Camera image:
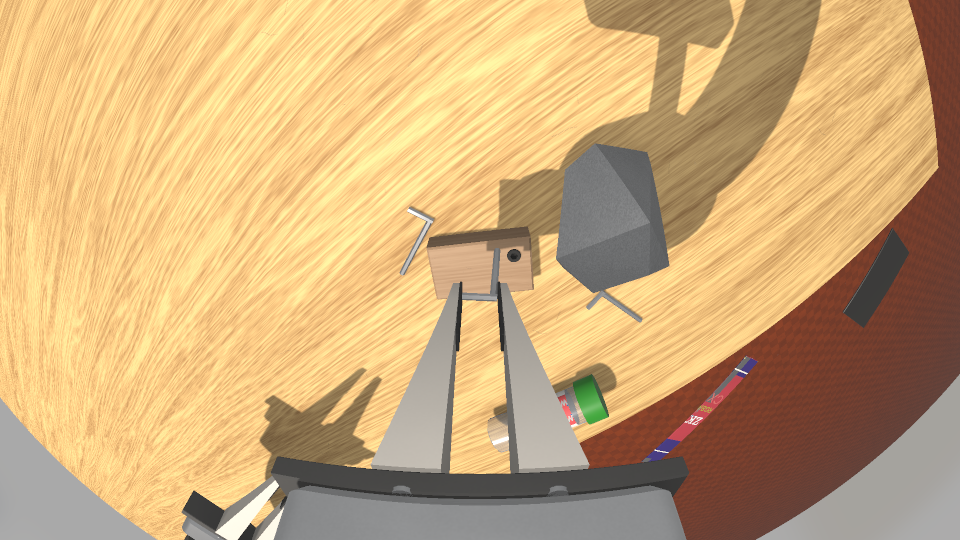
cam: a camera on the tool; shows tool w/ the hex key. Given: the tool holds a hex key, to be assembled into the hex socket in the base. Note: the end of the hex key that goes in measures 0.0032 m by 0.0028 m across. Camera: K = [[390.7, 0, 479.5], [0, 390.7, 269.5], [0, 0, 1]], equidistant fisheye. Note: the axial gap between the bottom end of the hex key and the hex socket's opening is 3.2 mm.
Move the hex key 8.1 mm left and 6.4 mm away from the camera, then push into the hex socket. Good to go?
Not yet. That move goes the wrong way. Tilt the hex key's back end 5 degrees right and 6 degrees toward the camera, pivoting on its leading end. Roll it 7 degrees counterclockwise, as seen from its back end. Shift the hex key 8.1 mm right and 6.4 mm away from the camera. Then guide it straight in.
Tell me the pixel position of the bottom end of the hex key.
(497, 250)
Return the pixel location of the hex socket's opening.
(514, 256)
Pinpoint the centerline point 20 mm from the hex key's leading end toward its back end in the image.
(495, 273)
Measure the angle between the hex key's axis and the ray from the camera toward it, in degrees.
32
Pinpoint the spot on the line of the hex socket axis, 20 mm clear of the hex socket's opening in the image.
(517, 275)
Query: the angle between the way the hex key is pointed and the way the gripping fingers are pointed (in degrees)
8
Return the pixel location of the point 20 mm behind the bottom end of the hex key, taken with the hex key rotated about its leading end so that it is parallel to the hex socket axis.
(498, 269)
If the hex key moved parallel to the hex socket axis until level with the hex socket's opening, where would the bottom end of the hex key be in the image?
(496, 247)
